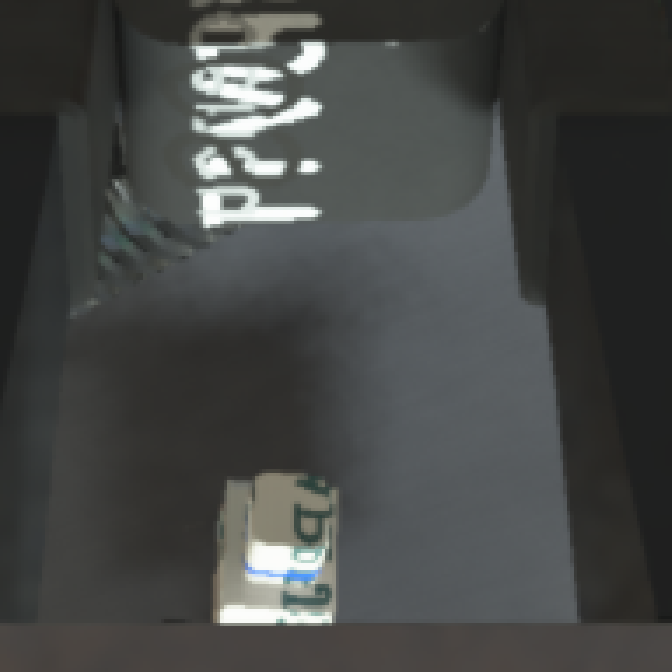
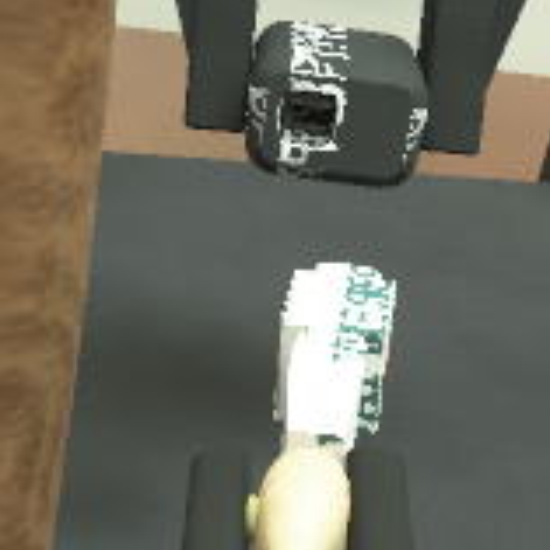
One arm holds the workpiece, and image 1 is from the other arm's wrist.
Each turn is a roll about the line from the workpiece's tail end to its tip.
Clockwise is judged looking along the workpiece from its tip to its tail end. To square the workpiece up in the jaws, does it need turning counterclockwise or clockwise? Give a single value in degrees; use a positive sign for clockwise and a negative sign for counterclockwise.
5
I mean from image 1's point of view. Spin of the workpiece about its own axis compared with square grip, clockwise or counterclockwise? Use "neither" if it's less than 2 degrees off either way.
Counterclockwise
